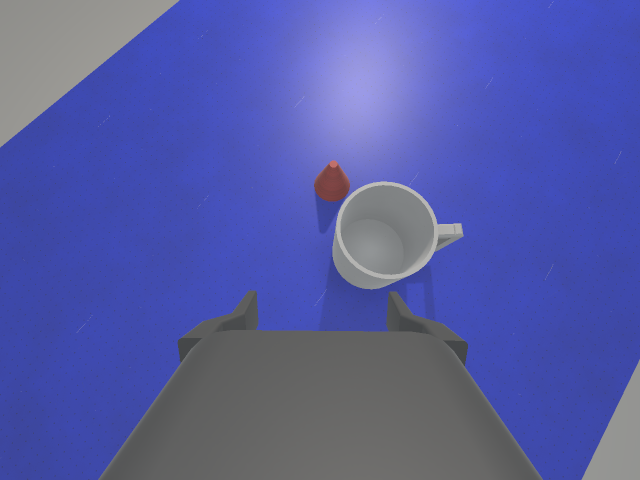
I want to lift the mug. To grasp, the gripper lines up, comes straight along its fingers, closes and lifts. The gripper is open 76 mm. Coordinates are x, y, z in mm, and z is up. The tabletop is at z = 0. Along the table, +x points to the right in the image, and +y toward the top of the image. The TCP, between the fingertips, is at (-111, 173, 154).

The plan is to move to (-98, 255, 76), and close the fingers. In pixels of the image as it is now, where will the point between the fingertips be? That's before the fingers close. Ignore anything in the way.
(336, 218)

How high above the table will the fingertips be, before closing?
76 mm

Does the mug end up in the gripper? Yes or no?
Yes

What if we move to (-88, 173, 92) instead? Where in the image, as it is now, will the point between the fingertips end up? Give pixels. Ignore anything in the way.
(351, 310)

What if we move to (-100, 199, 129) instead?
(338, 270)
